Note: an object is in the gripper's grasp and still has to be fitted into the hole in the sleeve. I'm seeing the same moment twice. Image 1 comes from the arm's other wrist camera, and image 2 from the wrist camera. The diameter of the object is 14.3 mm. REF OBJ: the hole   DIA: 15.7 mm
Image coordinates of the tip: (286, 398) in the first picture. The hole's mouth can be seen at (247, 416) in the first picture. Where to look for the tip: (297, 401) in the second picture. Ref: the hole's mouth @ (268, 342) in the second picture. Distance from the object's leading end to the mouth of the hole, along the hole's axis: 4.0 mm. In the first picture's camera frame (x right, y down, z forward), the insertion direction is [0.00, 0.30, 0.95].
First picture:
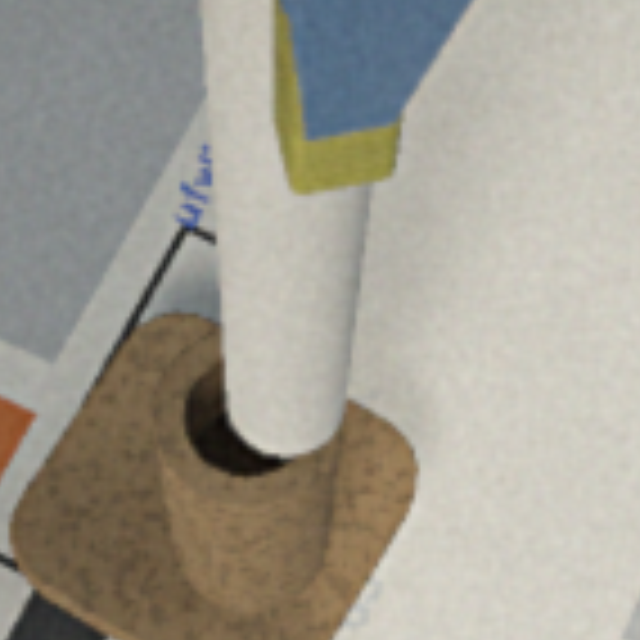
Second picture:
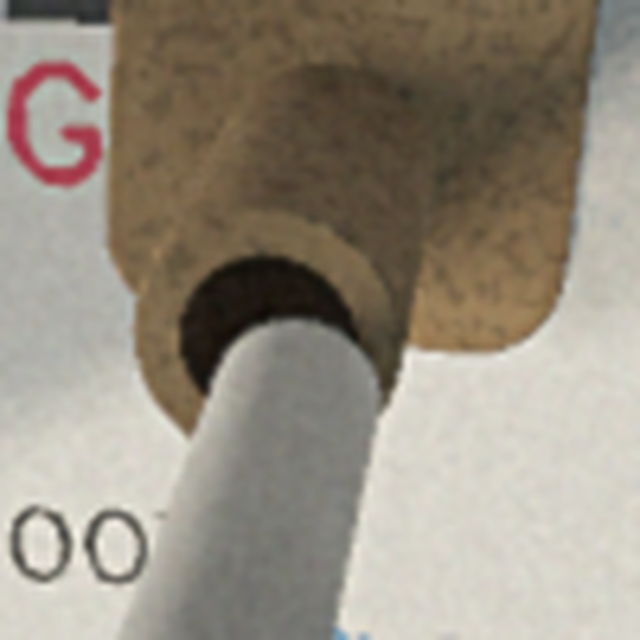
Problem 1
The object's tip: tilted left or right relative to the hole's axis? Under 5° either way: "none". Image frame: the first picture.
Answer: none
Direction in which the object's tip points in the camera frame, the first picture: [0.00, 0.30, 0.95]
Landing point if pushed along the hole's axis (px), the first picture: (286, 409)
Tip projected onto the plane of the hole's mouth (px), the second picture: (302, 385)
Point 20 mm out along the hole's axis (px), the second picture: (241, 420)
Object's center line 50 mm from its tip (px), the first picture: (291, 221)
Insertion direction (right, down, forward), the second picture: [0.00, -0.44, 0.90]
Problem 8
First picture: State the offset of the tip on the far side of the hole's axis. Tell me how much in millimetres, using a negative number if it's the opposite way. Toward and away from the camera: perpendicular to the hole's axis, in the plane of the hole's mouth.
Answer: 0.9
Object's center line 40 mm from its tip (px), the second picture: (243, 586)
